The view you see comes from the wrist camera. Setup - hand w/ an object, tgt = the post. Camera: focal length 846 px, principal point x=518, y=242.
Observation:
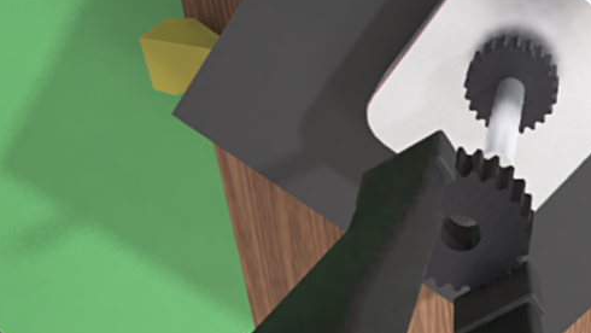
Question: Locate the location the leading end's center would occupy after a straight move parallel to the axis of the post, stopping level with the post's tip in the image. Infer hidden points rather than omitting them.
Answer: x=483, y=138

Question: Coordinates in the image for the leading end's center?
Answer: x=466, y=208

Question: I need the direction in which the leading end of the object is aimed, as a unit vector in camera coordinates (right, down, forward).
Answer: [0.07, -0.52, 0.85]

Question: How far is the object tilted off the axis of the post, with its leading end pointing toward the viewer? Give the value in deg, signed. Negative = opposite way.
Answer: 0.0

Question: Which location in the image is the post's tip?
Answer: x=495, y=166

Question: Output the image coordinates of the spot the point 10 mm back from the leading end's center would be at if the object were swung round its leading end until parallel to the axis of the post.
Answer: x=460, y=232

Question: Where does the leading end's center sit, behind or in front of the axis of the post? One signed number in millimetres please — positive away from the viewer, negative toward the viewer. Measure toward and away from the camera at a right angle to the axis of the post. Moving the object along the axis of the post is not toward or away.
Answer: -6.8

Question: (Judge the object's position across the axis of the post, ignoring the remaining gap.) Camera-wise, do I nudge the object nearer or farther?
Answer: farther

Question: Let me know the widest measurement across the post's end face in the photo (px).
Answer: 33 px

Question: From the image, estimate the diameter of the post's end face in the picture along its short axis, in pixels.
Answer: 29 px

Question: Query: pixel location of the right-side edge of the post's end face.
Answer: x=511, y=170

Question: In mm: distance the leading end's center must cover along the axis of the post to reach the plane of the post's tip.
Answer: 35.6 mm

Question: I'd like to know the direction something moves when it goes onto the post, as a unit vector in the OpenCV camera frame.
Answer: [0.07, -0.52, 0.85]

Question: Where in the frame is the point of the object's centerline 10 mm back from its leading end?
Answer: x=460, y=232
